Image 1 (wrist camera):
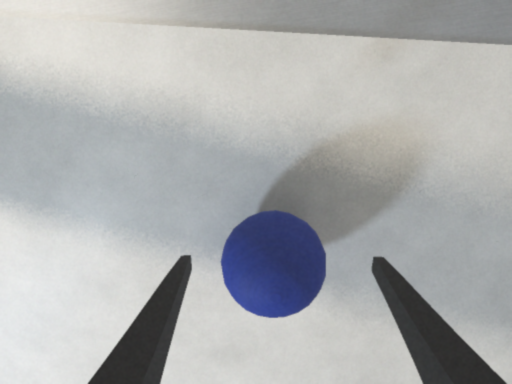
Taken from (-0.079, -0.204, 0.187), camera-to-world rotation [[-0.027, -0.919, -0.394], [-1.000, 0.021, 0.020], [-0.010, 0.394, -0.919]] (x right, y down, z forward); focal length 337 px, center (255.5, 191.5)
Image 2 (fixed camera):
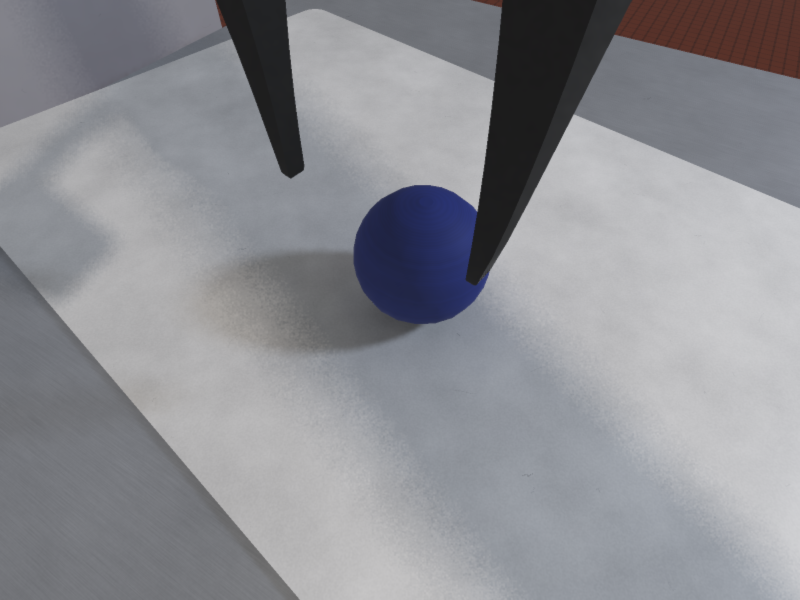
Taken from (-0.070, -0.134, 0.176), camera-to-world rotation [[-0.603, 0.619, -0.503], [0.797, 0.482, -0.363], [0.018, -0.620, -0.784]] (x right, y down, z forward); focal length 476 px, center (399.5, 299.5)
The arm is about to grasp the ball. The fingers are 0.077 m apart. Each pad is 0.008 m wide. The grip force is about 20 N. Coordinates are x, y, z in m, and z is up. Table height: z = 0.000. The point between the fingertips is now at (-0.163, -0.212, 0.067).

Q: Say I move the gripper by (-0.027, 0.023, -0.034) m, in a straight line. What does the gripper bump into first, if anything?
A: The ball
